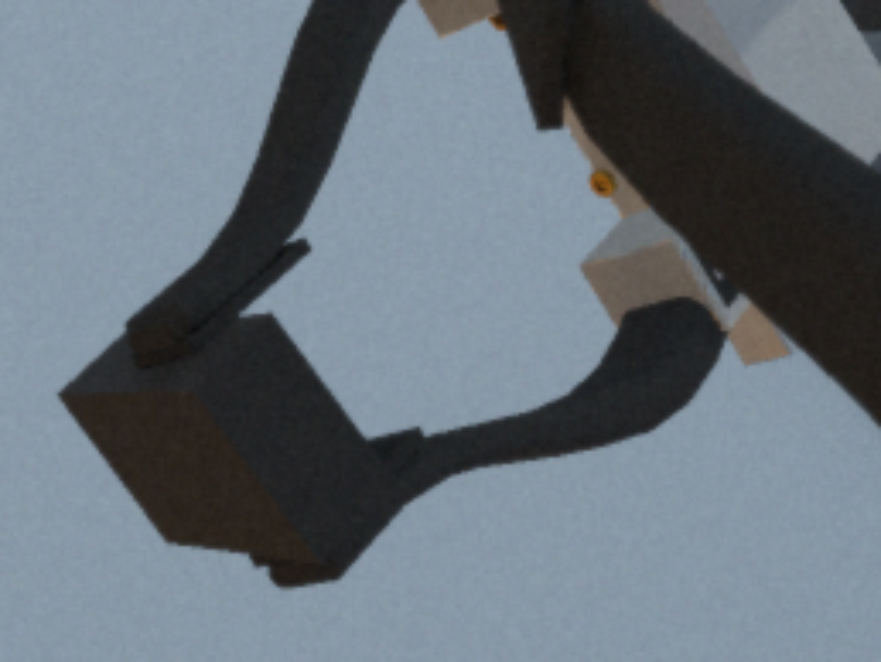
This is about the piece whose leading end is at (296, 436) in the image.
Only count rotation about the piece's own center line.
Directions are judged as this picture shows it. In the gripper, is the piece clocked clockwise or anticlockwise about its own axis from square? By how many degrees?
6° anticlockwise

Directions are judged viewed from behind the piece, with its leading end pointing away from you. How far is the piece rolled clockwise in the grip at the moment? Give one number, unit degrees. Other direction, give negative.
+6

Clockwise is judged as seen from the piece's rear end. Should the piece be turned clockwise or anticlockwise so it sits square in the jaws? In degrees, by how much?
6° anticlockwise

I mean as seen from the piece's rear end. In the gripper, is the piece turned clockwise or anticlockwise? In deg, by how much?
6° clockwise
